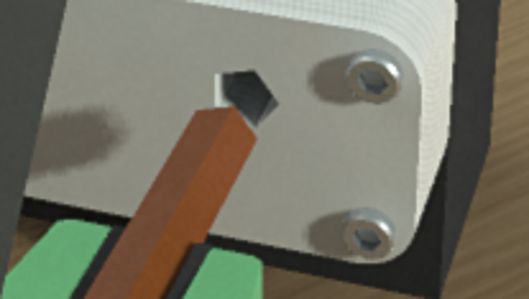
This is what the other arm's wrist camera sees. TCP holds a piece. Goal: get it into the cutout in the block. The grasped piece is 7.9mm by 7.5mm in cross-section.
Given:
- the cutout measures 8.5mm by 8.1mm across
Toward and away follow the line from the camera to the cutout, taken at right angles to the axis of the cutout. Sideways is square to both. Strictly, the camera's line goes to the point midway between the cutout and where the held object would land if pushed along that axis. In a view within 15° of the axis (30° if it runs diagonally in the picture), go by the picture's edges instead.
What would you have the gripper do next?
It's lined up and straight, so push it straight in.
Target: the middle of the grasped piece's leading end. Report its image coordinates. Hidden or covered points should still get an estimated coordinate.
(225, 129)
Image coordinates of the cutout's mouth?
(243, 97)
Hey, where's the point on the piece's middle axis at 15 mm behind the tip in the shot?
(182, 206)
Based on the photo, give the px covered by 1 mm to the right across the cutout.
8.3
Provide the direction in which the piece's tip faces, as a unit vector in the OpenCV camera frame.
[0.28, -0.41, 0.87]
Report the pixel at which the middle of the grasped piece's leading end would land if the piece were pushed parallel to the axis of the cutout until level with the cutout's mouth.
(243, 97)
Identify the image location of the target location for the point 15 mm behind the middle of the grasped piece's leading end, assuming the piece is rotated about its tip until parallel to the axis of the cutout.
(182, 206)
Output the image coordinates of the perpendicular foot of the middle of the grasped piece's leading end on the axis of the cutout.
(225, 129)
